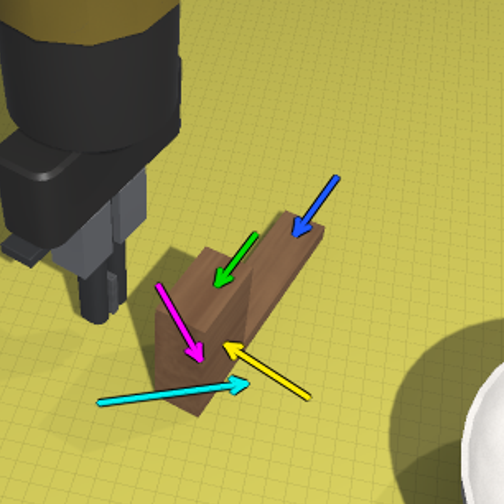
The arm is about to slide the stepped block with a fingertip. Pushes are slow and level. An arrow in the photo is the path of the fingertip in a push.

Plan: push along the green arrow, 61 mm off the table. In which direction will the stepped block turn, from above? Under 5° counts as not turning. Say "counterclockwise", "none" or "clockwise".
none
